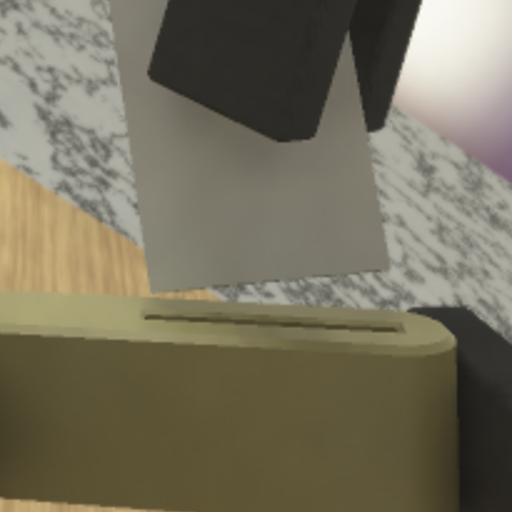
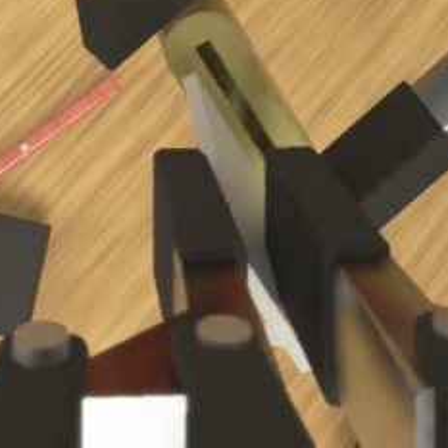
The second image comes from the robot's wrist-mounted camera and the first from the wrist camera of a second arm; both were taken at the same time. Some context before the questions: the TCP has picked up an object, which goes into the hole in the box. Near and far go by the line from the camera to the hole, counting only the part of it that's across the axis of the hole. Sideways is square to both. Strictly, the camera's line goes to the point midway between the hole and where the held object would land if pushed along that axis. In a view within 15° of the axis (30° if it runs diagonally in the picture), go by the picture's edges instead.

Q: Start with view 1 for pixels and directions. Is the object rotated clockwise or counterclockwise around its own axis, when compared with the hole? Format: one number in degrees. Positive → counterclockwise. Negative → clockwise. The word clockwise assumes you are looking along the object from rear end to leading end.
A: -2.0
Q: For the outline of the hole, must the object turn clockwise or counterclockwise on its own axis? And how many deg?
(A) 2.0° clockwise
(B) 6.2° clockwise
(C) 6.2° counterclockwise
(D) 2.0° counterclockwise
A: D
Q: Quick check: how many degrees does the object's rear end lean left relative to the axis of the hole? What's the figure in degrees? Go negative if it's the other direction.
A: 8.8
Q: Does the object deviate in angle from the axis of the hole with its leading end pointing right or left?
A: Right
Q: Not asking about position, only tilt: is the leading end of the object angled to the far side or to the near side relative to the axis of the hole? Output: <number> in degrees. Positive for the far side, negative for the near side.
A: -5.1
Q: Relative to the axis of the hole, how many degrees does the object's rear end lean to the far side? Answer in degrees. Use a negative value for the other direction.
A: 5.1
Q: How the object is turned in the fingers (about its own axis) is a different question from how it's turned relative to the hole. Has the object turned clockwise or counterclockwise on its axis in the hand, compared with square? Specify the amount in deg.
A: Counterclockwise, 28.5°
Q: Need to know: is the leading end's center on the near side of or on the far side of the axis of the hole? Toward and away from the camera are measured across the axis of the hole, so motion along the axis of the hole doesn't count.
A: Far side
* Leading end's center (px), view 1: (269, 281)
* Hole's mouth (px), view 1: (270, 320)
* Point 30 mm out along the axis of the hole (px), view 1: (266, 10)
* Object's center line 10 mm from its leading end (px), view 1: (252, 179)
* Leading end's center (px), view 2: (221, 127)
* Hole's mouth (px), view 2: (238, 104)
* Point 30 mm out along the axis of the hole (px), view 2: (294, 238)
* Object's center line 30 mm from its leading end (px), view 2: (269, 303)
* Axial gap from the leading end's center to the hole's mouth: 2.7 mm
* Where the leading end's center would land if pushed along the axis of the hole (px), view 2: (217, 116)
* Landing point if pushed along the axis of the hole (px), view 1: (269, 308)
